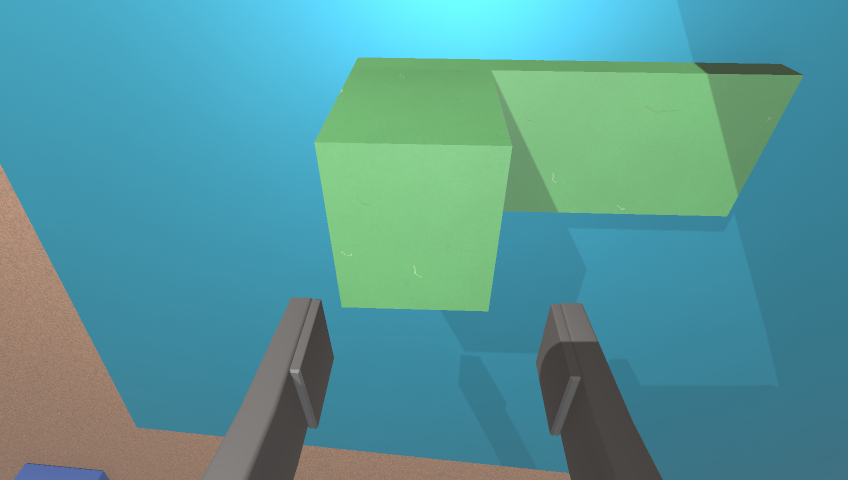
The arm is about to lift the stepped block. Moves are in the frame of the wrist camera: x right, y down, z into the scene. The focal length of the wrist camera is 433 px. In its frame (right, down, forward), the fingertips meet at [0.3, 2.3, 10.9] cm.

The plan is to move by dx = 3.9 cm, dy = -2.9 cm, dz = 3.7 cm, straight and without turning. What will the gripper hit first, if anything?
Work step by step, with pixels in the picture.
Path of the gripper's tip: [434, 331] to [548, 223]
Height above the table: 6.9 cm to 2.1 cm
After 1.3 cm, a finger hits the stepped block at [366, 307].
Answer: The stepped block

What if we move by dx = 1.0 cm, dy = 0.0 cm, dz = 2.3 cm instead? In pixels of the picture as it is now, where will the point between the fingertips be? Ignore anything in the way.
[466, 315]
